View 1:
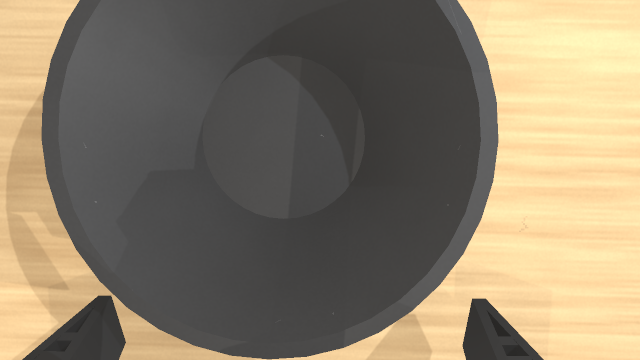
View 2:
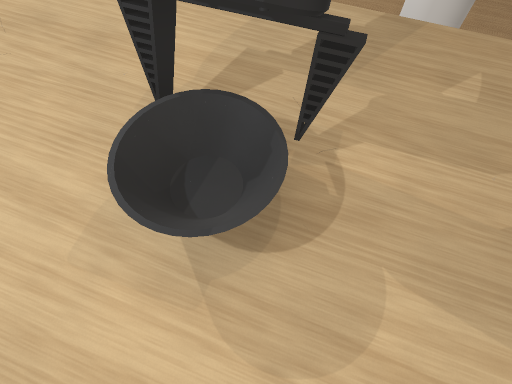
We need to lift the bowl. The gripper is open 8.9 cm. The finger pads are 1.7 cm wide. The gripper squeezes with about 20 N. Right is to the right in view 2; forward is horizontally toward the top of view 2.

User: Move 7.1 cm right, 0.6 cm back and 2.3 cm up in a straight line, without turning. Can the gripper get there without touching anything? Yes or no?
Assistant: Yes
